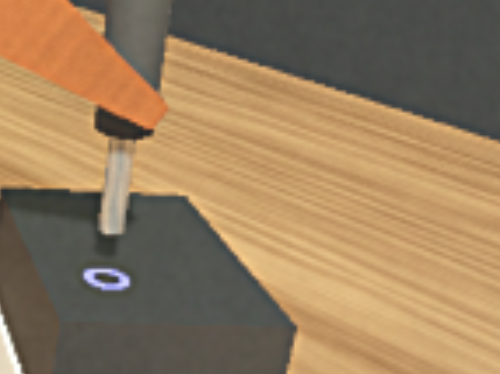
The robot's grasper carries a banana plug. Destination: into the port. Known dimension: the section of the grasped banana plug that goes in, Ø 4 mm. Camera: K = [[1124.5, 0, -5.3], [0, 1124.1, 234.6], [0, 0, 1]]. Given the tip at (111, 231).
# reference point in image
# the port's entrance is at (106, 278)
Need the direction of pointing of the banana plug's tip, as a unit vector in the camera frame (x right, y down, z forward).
[-0.06, 0.87, 0.49]

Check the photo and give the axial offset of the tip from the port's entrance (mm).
7.4 mm

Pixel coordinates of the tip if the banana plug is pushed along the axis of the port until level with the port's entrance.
(104, 273)

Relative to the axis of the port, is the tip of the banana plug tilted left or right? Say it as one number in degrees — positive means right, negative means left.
2

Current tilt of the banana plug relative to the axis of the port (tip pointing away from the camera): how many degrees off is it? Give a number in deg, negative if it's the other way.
7

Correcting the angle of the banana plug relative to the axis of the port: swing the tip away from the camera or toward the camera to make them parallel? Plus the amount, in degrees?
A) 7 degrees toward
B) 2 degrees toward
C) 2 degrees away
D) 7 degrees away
A
